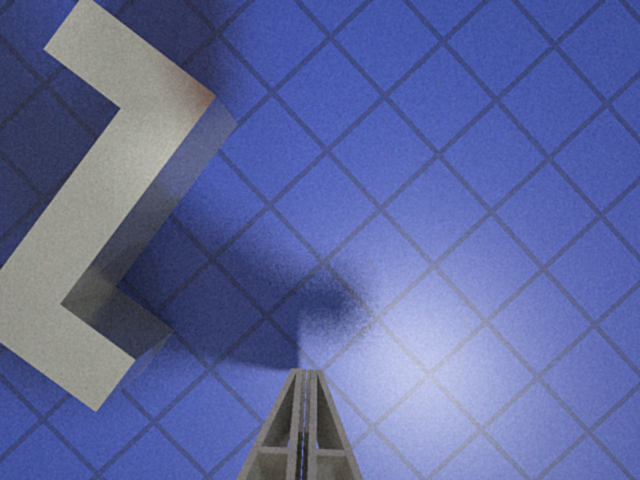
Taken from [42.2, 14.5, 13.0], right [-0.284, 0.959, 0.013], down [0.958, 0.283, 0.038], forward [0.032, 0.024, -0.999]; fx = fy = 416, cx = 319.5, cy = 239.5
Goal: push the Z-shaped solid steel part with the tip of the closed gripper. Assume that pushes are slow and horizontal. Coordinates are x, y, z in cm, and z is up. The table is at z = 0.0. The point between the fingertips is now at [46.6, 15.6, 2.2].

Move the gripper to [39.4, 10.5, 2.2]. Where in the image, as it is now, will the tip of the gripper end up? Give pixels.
[192, 74]

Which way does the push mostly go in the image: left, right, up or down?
up

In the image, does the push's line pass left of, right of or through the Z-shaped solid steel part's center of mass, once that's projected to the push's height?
Right of it

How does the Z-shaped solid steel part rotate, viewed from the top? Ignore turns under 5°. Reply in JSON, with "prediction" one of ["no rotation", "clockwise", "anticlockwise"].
{"prediction": "anticlockwise"}
